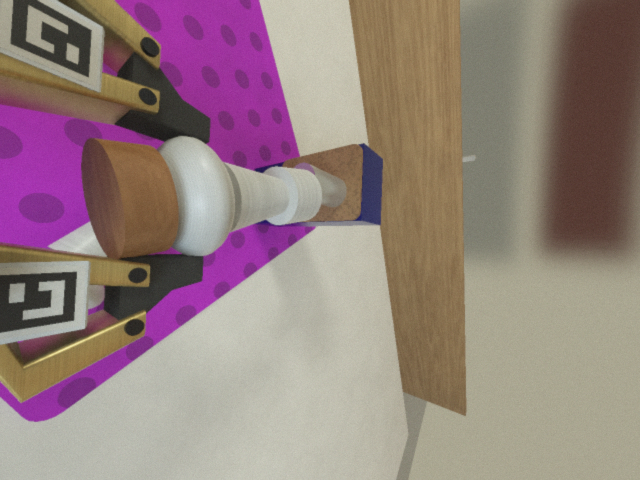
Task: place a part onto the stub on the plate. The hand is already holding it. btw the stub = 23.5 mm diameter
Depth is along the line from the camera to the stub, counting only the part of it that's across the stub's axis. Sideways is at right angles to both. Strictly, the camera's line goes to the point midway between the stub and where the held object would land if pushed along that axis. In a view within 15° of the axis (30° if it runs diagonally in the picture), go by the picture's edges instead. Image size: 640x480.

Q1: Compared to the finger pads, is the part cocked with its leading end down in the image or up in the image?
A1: up

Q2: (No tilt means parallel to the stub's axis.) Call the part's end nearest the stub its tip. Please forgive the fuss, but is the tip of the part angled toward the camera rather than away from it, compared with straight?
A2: No

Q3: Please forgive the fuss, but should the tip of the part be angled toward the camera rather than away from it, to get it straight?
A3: Yes

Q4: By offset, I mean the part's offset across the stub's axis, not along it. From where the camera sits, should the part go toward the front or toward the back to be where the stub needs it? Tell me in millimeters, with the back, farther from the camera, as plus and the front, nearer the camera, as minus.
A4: +14.0 mm

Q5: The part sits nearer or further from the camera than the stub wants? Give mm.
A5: Nearer, 14.0 mm.

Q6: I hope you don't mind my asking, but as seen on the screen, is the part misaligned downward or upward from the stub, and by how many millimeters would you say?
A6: Downward, 8.8 mm

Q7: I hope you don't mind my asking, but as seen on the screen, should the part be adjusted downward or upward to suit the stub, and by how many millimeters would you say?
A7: Upward, 8.8 mm
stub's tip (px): (300, 180)
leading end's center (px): (301, 195)
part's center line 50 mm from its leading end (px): (228, 198)
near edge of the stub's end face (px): (314, 184)
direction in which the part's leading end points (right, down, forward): [0.57, -0.17, 0.80]
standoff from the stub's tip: 10.6 mm
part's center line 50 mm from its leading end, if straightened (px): (226, 173)
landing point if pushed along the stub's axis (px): (312, 198)
